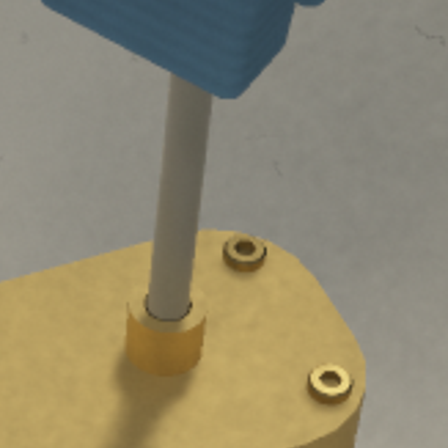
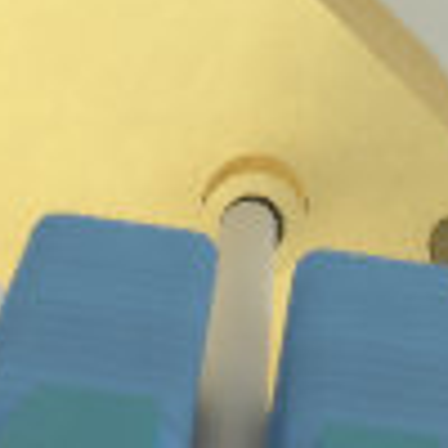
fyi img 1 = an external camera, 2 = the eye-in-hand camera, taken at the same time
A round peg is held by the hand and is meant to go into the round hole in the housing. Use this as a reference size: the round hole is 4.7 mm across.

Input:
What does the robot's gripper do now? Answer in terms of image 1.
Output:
It's lined up and straight, so guide it straight in.
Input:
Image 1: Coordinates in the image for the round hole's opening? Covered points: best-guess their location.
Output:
(167,304)
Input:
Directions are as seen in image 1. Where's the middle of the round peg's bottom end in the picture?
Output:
(167,305)
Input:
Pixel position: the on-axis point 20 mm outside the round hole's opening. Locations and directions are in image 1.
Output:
(183,152)
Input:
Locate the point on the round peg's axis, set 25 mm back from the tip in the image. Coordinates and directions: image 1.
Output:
(188,112)
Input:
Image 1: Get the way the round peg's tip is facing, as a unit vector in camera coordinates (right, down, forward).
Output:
[-0.03, 0.69, 0.72]
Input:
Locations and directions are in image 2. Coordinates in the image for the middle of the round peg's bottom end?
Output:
(247,230)
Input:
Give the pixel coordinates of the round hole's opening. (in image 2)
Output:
(251,228)
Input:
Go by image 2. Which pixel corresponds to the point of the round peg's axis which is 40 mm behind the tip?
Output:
(230,414)
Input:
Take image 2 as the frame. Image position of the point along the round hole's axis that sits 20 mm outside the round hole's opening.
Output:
(243,306)
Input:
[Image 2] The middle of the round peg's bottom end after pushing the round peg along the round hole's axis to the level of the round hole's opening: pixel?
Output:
(247,229)
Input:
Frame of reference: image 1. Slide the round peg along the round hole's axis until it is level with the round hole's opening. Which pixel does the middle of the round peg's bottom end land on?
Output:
(167,306)
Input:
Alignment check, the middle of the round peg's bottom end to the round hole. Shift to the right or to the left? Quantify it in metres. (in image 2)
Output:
Right, 0.0003 m
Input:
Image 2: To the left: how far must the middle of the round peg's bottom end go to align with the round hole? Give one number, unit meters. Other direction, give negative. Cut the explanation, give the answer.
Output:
-0.0003
